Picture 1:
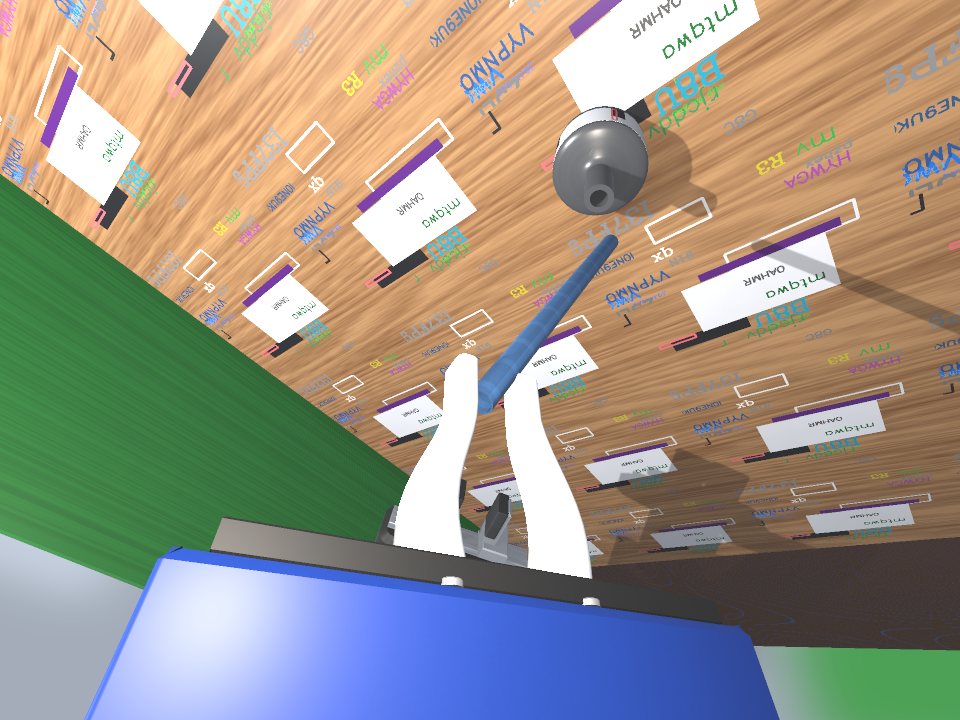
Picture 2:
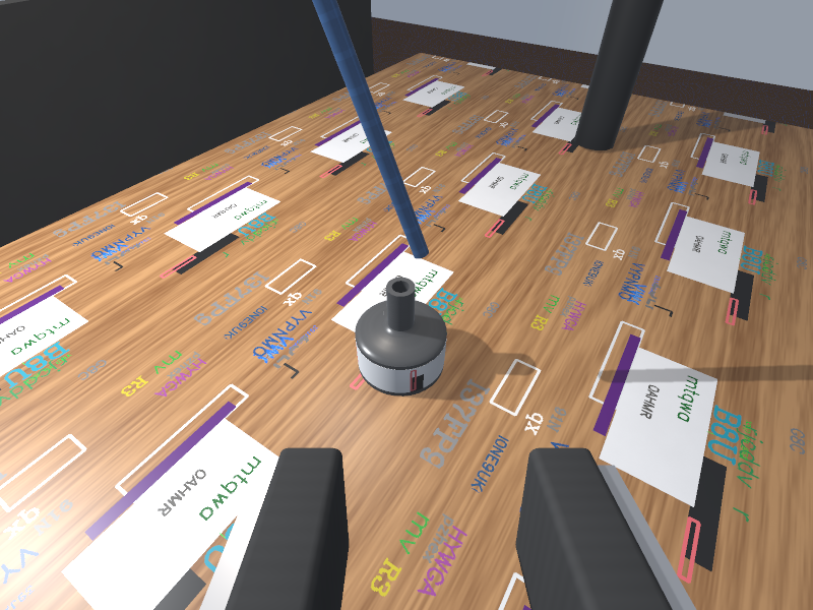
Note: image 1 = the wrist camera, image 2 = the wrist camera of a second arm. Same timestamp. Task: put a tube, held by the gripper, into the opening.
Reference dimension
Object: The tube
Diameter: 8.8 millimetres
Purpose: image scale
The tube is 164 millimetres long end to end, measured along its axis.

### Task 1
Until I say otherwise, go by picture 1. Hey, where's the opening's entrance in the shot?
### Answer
(598, 198)
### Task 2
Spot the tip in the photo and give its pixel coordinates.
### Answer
(610, 242)
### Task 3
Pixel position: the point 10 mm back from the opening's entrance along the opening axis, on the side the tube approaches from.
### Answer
(598, 206)
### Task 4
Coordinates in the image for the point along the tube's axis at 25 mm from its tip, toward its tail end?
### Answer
(599, 255)
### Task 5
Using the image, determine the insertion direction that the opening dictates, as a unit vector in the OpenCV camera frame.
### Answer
[0.19, -0.70, 0.69]
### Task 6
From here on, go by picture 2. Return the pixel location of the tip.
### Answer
(421, 253)
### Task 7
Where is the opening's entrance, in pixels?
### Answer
(400, 286)
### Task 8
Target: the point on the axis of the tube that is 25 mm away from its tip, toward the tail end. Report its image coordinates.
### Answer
(406, 215)
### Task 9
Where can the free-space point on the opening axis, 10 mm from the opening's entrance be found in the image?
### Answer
(400, 274)
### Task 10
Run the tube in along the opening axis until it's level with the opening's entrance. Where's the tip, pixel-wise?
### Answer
(419, 295)
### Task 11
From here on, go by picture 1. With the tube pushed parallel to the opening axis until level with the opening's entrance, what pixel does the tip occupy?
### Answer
(609, 216)
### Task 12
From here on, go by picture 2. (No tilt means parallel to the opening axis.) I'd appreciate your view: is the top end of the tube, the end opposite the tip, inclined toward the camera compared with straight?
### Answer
No
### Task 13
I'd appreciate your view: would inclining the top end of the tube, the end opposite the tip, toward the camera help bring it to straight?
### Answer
Yes
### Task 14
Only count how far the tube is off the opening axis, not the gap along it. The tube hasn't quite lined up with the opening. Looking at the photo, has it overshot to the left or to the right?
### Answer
It has overshot to the right.
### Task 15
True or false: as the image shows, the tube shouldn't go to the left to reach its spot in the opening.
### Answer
False
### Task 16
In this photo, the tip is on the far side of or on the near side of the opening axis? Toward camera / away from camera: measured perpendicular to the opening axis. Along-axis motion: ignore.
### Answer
Near side
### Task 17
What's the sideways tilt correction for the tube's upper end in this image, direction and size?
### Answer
Right, 19.4°
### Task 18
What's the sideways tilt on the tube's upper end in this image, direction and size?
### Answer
Left, 19.4°
